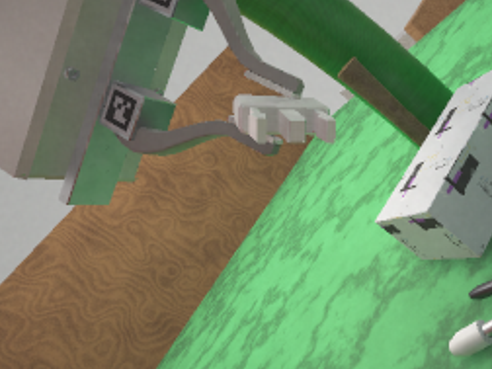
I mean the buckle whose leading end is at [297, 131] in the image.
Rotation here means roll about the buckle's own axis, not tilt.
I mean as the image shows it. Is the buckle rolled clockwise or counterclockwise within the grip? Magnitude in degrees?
Counterclockwise, 21°

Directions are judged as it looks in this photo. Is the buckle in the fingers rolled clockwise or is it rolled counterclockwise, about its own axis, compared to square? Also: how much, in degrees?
Counterclockwise, 21°
